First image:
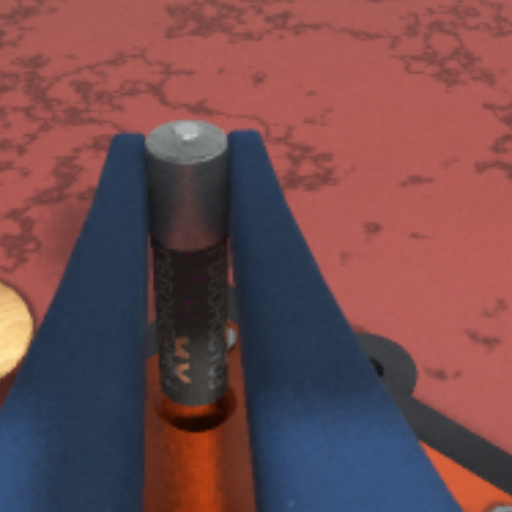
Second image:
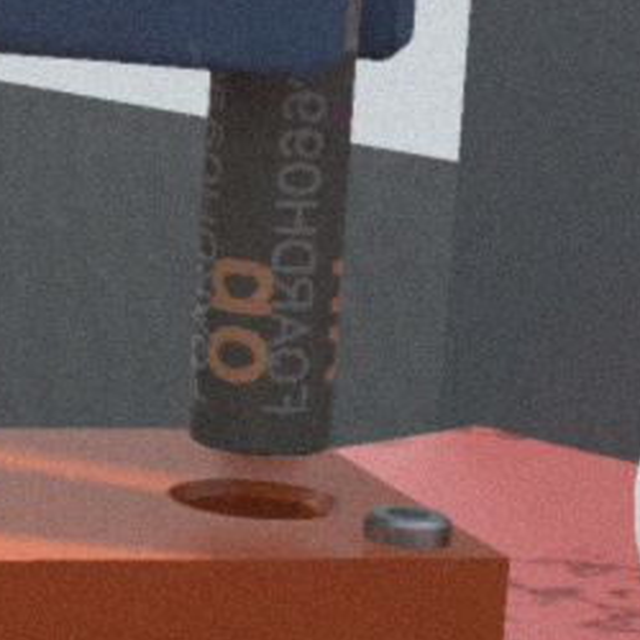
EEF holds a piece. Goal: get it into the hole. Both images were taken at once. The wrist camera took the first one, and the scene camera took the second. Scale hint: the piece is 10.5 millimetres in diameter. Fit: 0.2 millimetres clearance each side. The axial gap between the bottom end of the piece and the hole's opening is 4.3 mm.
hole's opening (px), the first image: (195,401)
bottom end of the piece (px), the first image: (194,383)
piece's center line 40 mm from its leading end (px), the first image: (187,165)
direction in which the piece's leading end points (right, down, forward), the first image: [0.00, 0.86, 0.52]
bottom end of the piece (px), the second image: (258,443)
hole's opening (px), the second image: (255,499)
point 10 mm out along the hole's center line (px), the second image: (264,368)
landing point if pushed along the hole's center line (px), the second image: (254,498)
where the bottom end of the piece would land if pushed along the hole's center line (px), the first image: (195,402)
